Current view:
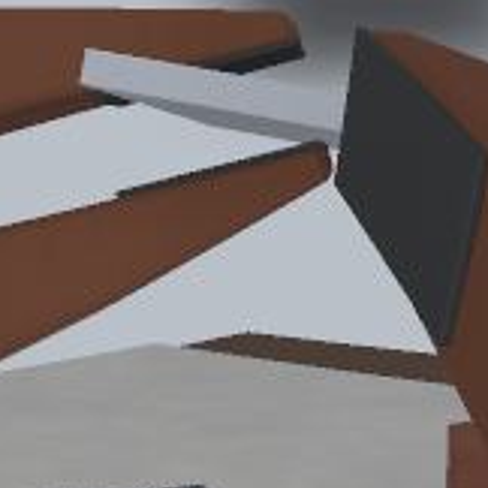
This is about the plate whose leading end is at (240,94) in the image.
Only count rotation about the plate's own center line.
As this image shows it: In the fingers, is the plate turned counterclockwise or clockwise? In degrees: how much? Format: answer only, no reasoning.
clockwise, 25°

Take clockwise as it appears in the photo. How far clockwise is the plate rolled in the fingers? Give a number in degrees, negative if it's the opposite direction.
25
